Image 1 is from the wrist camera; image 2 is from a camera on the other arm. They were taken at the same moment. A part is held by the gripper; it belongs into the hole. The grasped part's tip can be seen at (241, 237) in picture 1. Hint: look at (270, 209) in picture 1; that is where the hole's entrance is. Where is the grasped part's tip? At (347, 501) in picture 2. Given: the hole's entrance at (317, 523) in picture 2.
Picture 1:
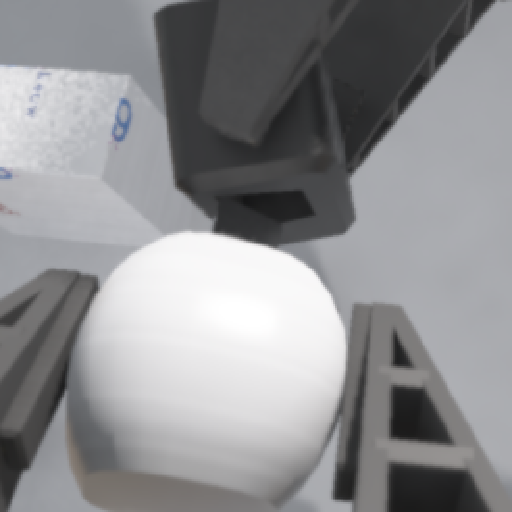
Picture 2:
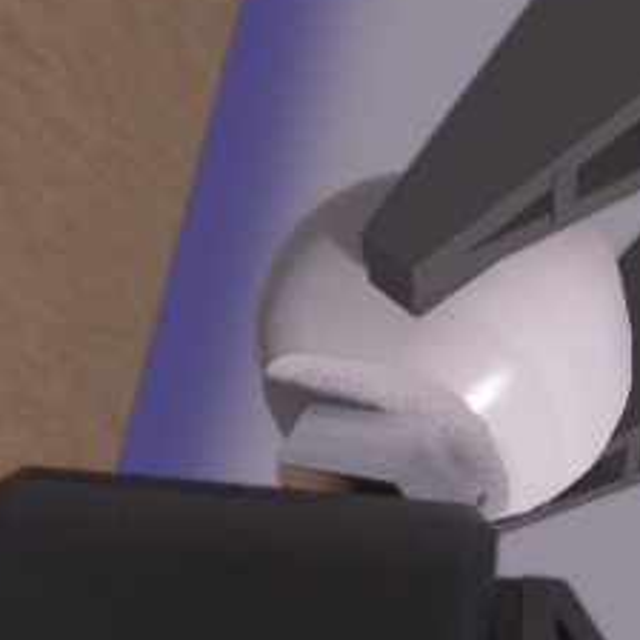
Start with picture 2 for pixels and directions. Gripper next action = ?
Tilt the part's tail end 22° left and 14° to the near side, pivoting on its tip. Roll it 22° counterclockwise, as seen from its tail end. Shift the part 2 mm left and 4 mm to the near side. Then guide it straight in.
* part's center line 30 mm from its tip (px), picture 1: (188, 460)
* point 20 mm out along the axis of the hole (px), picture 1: (292, 356)
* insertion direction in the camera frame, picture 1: [-0.17, -0.97, 0.19]
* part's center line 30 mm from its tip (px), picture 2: (481, 285)
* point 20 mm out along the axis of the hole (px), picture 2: (344, 313)
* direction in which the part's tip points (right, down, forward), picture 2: [-0.39, 0.72, -0.57]
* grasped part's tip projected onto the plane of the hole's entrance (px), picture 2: (343, 539)
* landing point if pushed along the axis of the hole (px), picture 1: (237, 211)
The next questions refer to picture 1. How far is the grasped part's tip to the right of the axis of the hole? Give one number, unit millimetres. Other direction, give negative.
-4
